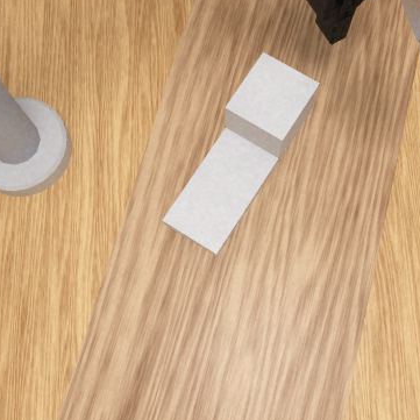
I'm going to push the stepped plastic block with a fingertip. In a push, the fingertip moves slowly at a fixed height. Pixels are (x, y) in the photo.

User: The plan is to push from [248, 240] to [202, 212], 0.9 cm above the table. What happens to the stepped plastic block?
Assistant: It slides, and turns clockwise by about 25° (seen from above).
